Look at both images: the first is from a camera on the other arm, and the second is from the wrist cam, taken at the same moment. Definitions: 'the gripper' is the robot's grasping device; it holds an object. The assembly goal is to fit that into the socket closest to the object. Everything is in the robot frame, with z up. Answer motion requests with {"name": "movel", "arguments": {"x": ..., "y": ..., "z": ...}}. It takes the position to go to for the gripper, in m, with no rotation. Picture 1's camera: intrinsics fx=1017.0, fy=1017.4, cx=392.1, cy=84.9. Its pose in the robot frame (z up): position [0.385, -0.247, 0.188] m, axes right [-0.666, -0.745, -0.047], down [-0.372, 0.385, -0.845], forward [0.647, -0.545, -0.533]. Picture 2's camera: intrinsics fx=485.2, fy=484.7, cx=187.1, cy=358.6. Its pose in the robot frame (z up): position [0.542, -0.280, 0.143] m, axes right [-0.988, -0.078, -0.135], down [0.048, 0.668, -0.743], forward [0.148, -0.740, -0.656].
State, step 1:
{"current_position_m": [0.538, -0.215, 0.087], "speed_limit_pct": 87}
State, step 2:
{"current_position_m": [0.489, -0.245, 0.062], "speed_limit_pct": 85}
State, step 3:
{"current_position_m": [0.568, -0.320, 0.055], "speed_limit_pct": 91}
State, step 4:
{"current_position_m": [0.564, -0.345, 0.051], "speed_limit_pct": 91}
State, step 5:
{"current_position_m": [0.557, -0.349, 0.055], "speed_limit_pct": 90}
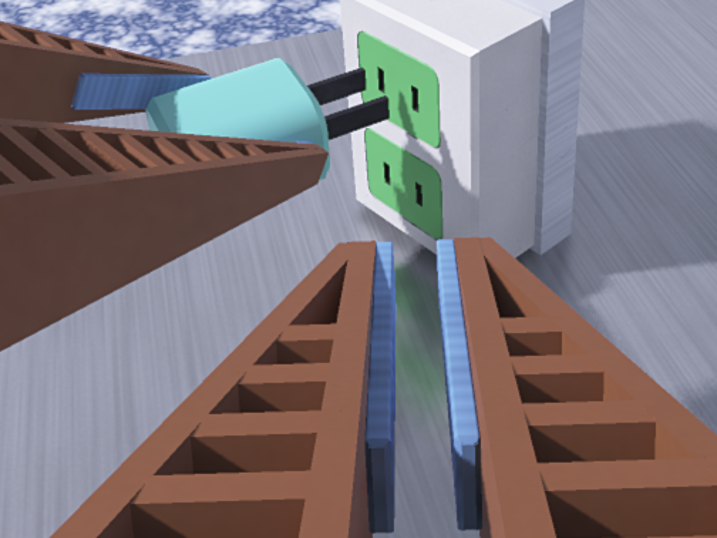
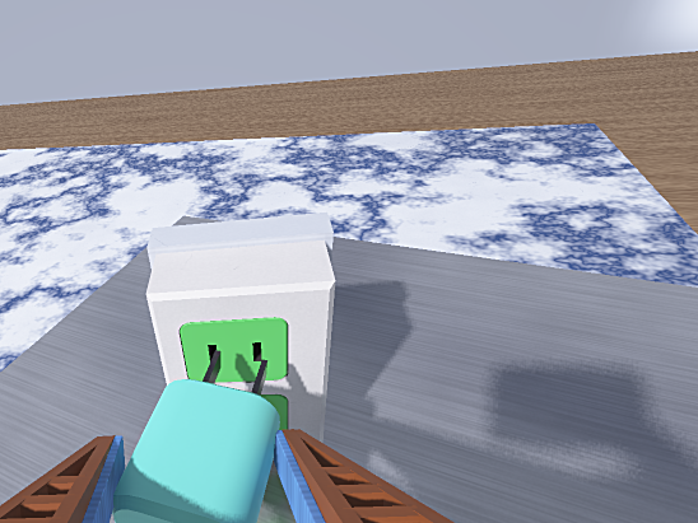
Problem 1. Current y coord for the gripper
-0.349 m
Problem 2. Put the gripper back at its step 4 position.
{"name": "movel", "arguments": {"x": 0.564, "y": -0.345, "z": 0.051}}
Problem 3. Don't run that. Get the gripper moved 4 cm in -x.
{"name": "movel", "arguments": {"x": 0.517, "y": -0.349, "z": 0.055}}
